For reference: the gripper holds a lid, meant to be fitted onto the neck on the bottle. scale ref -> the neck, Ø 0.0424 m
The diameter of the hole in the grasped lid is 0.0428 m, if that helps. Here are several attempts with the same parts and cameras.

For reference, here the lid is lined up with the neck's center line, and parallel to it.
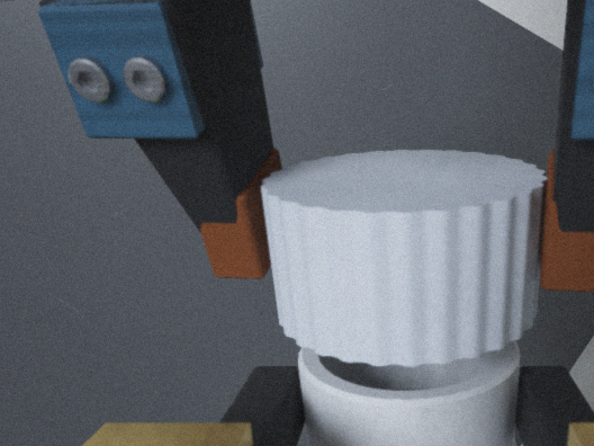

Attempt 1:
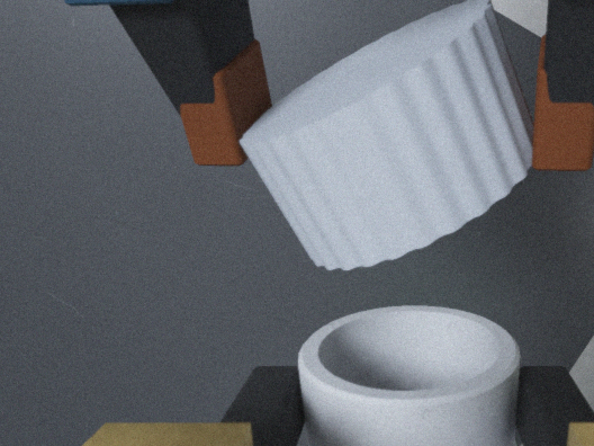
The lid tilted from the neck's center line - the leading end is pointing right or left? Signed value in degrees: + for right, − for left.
+24

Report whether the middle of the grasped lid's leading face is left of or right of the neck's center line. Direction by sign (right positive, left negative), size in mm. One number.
+3

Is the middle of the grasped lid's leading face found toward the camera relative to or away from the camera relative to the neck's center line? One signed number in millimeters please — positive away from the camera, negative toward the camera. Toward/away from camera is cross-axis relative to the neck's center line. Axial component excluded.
+12

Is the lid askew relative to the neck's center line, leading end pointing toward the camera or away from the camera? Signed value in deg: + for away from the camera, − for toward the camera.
+6

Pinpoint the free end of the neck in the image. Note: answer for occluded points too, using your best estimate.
[408, 346]

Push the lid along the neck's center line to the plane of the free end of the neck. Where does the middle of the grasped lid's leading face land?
[421, 320]

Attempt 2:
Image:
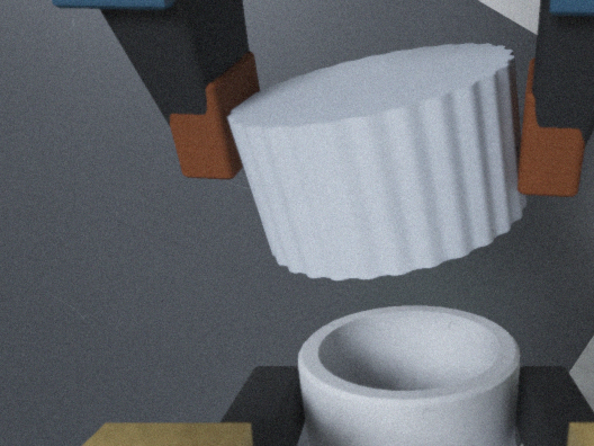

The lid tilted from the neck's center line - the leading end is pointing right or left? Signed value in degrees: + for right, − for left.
+9

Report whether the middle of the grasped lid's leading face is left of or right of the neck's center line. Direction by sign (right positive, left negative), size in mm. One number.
-1

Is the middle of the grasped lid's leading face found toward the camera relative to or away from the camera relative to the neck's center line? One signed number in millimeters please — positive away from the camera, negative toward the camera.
+8

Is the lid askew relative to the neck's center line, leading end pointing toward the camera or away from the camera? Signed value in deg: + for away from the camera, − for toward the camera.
+6

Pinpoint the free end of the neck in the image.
[408, 346]

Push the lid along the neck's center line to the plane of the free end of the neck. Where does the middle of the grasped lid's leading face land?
[400, 330]
